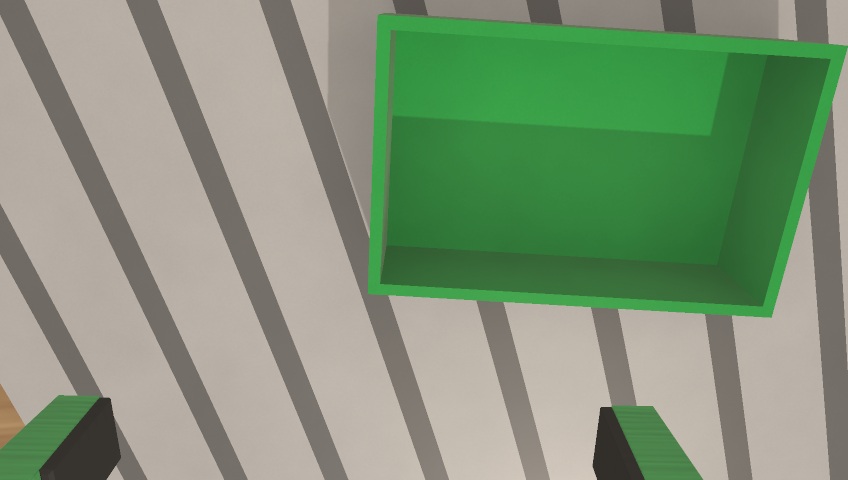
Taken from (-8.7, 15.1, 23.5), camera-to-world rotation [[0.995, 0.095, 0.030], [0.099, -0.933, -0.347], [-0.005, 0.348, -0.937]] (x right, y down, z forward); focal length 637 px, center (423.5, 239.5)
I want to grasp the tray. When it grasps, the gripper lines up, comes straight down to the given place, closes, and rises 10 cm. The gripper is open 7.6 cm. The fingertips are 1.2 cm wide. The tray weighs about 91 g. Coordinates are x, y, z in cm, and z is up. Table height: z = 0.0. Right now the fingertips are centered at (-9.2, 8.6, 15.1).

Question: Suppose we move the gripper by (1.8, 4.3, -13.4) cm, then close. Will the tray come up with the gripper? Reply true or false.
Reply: true

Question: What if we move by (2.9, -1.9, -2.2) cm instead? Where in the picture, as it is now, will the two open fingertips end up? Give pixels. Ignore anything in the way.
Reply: (316, 448) and (689, 455)

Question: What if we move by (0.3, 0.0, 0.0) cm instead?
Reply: (138, 429) and (616, 437)

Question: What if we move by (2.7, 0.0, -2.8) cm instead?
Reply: (316, 352) and (694, 359)

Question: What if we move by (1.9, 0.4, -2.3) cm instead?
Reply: (272, 344) and (670, 351)

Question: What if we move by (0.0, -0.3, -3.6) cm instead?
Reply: (195, 334) and (551, 341)
